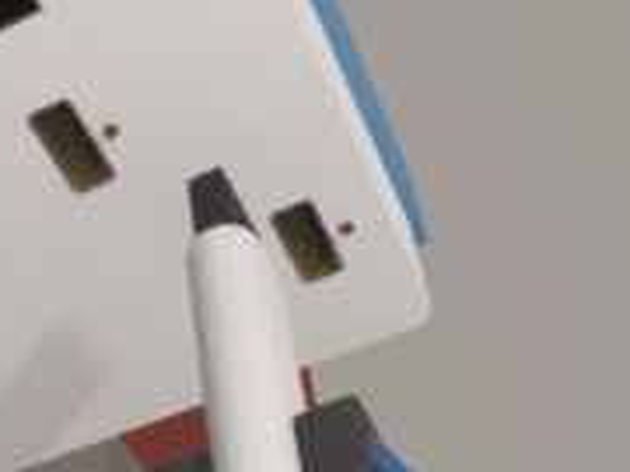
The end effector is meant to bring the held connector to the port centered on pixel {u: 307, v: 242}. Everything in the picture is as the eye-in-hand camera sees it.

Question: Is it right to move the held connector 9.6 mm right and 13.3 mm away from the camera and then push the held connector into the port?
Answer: Yes. It's already straight, so go ahead.
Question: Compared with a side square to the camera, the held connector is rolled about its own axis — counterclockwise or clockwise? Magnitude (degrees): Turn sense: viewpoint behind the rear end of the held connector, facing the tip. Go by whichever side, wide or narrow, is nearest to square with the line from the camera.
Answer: 16° counterclockwise
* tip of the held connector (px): [223, 208]
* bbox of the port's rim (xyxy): [271, 201, 341, 281]
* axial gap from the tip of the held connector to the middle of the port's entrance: 6.4 mm
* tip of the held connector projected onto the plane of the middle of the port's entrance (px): [219, 175]
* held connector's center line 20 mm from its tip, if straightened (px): [237, 320]
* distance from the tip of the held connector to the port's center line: 16.4 mm
